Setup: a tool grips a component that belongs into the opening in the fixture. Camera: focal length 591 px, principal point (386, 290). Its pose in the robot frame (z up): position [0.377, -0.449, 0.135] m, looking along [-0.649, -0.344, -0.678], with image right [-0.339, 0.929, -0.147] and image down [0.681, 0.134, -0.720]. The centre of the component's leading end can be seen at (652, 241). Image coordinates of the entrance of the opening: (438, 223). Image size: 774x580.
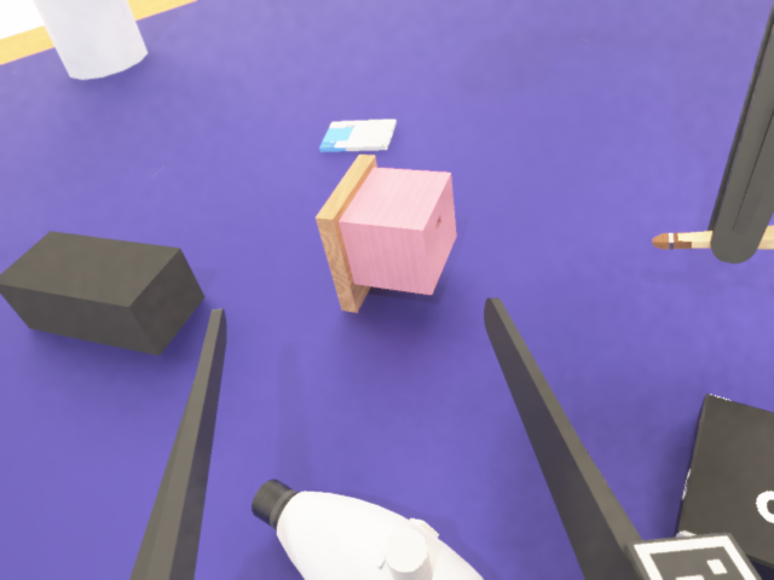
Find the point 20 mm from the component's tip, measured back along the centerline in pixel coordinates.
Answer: (740, 238)
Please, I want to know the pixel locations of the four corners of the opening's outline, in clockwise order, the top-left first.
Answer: (440, 214), (441, 221), (436, 231), (435, 224)
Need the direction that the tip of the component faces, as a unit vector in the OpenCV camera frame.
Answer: [-0.92, 0.01, 0.39]
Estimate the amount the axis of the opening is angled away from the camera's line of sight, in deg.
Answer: 74°
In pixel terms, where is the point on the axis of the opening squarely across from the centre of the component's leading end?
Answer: (651, 244)
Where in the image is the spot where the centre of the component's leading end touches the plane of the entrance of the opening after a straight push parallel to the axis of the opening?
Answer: (437, 220)
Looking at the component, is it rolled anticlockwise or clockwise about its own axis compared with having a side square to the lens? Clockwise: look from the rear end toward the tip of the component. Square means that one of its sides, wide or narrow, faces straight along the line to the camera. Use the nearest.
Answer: anticlockwise
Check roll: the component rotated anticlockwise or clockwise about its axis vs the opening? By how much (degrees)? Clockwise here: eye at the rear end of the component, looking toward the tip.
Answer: Unclear from this view: probably between 33° clockwise and 1° anticlockwise. I'd look again from closer, or from another side.
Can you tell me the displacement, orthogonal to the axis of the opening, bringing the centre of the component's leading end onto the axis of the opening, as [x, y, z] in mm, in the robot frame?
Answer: [-0.5, 0.0, -1.2]
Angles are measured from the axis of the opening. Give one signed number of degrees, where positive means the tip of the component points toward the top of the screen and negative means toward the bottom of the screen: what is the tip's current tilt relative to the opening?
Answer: -8
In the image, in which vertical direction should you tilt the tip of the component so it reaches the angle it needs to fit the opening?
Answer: Up
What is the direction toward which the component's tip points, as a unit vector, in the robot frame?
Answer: [0.07, -0.99, -0.13]
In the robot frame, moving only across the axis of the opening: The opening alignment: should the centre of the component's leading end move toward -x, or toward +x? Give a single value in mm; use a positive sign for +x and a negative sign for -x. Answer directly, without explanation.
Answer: -0.5
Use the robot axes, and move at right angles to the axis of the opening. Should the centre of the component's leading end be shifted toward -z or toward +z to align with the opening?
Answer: -z
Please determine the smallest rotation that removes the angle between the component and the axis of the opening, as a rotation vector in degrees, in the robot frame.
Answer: [-8, 0, -4]
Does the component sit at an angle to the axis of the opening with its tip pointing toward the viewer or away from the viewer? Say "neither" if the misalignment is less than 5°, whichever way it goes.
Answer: neither
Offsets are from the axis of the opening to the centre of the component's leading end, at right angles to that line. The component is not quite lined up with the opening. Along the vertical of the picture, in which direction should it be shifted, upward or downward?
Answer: Downward
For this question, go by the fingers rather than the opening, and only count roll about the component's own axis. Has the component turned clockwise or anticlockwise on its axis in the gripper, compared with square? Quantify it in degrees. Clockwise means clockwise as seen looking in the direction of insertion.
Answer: Can't tell exactly from this view: somewhere between 14° anticlockwise and 48° anticlockwise. A closer look or another angle would help.
